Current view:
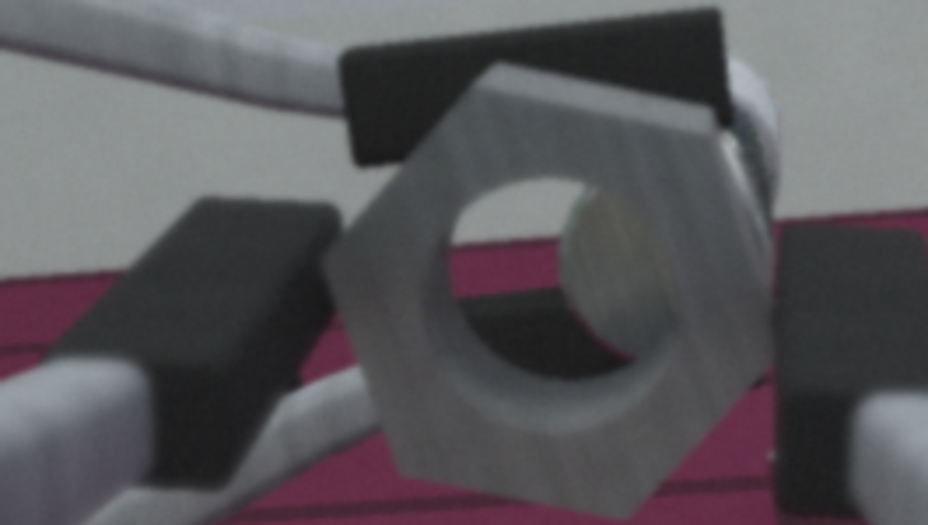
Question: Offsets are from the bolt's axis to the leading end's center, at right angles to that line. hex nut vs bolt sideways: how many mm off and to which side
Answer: 6.4 mm, left
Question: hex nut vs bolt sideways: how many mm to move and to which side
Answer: 6.4 mm, right
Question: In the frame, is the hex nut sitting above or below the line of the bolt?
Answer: Above
